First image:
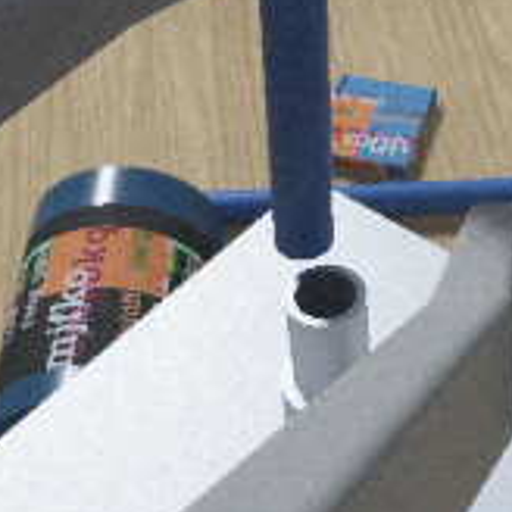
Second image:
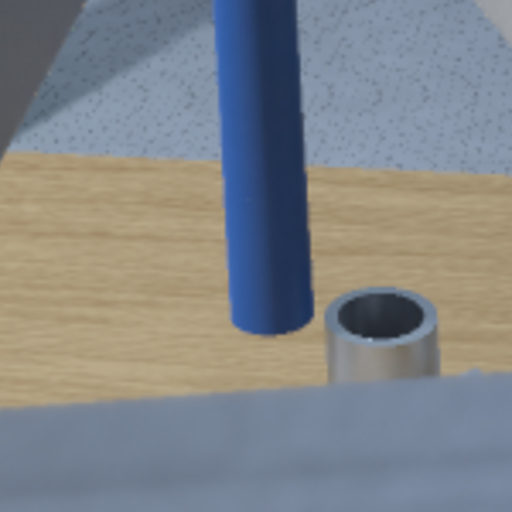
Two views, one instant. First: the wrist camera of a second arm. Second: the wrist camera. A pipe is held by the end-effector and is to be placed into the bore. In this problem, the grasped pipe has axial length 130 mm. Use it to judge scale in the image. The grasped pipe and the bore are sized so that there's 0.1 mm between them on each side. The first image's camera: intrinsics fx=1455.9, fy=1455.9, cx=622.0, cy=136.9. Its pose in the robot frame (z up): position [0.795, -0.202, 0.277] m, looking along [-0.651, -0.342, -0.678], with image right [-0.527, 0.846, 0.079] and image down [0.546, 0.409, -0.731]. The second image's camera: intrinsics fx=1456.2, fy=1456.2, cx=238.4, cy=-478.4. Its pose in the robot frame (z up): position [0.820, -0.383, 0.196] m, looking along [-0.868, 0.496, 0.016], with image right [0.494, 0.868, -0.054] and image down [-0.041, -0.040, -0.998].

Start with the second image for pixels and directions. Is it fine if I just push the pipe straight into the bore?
No. Tilt the pipe's top 2° closer to the camera, pivoting on its leading end. Move the pipe 11.1 mm right. Then guide it straight in.
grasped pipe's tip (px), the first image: (303, 239)
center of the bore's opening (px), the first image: (325, 294)
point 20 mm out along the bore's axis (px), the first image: (316, 196)
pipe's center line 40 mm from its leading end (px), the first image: (294, 23)
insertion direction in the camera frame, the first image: [-0.08, 0.73, 0.68]
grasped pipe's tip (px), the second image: (272, 314)
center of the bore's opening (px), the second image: (380, 315)
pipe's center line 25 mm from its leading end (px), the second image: (258, 67)
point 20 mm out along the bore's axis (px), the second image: (369, 119)
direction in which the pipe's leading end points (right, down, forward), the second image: [0.06, 1.00, -0.06]
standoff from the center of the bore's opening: 0.3 mm
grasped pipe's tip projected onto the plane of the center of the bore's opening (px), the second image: (272, 317)
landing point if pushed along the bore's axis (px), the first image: (303, 241)
